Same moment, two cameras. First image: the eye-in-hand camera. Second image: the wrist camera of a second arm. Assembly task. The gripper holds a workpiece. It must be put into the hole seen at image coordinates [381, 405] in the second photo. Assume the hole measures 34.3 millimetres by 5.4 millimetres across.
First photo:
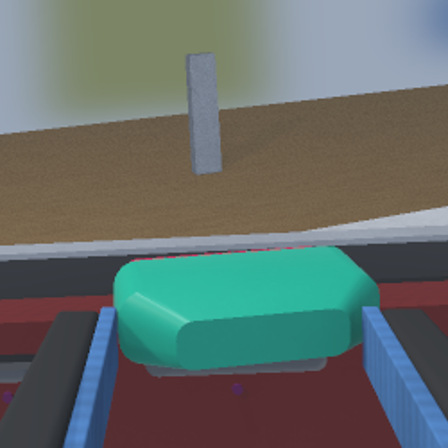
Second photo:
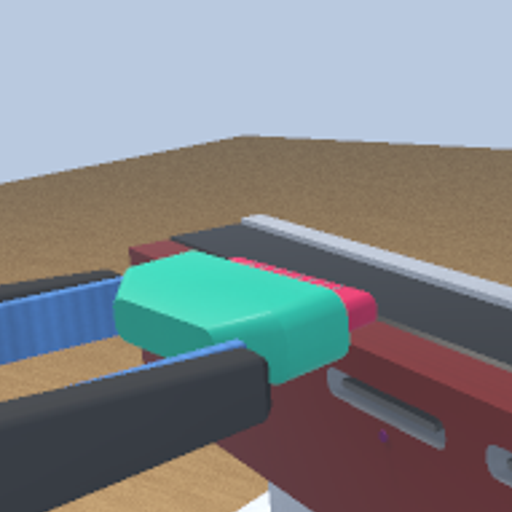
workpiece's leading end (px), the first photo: (223, 265)
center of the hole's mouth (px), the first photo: (235, 359)
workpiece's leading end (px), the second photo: (301, 287)
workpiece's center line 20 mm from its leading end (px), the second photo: (190, 325)
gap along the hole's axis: 12 mm
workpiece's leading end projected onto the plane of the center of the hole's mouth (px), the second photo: (366, 271)
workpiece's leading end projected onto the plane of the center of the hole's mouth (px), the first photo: (220, 239)
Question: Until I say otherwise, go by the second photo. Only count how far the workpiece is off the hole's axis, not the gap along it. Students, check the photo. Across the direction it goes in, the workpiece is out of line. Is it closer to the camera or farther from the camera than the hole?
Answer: Closer
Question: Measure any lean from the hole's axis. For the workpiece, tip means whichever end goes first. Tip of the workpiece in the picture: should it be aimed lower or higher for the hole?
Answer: lower
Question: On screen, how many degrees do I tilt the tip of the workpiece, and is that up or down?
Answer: 4°, down
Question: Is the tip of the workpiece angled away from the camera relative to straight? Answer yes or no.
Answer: yes
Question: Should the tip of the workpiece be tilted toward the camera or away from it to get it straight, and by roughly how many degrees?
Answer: Toward the camera, 9°
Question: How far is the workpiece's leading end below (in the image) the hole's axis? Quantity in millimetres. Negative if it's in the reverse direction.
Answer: -22
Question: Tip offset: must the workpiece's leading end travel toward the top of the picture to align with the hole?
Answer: no
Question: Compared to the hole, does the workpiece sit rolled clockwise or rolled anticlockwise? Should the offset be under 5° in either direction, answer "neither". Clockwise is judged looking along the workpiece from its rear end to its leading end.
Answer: neither
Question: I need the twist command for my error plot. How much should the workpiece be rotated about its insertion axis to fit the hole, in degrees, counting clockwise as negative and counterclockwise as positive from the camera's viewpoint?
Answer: 2°
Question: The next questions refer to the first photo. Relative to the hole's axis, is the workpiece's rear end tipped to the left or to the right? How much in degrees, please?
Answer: right, 10°
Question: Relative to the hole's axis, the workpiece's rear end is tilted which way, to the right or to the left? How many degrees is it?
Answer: right, 10°
